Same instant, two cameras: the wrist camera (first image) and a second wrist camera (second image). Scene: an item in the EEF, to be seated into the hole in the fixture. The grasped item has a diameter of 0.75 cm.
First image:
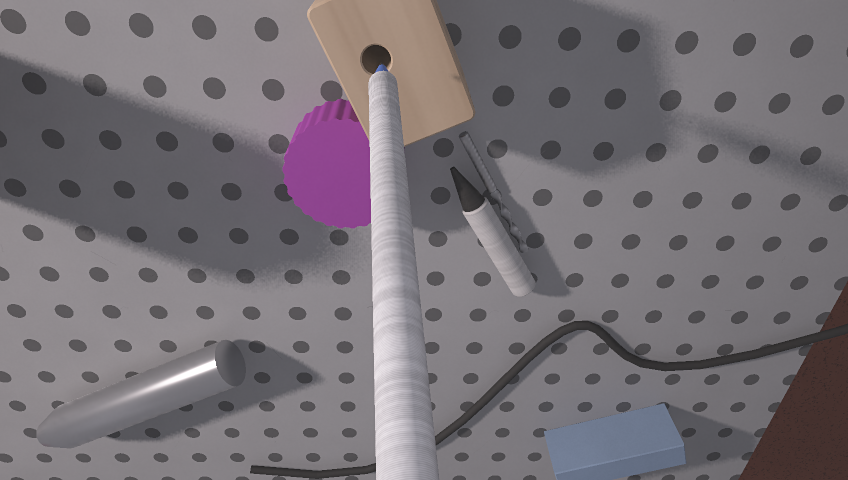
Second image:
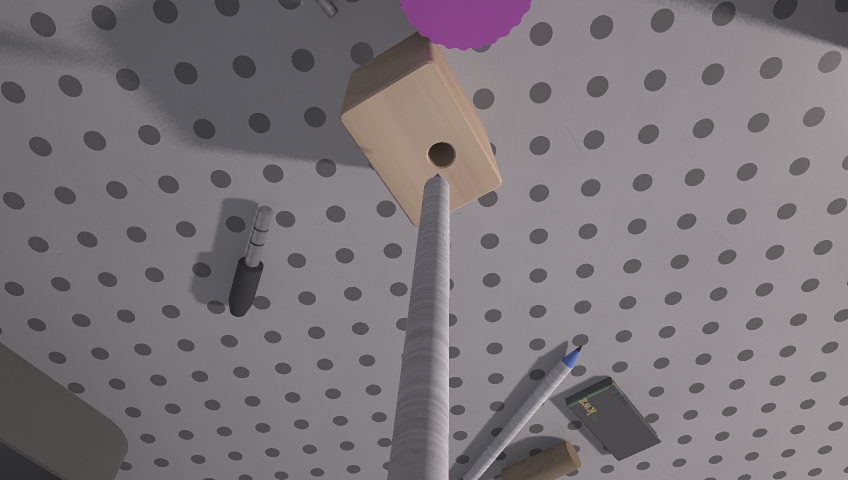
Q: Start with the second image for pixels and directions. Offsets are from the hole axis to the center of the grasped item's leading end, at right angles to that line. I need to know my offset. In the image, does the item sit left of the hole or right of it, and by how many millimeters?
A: Left of it, 2 mm
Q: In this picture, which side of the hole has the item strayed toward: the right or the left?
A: It has strayed toward the left.
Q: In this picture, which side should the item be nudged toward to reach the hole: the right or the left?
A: It should be nudged toward the right.
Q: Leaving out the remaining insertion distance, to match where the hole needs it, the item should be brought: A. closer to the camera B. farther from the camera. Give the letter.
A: A
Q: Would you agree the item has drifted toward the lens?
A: No
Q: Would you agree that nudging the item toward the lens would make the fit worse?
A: No
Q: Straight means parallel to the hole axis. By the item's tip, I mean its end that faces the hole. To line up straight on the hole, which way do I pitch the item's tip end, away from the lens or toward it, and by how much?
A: Toward the lens, 8°
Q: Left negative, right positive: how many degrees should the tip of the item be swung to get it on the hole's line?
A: -3°
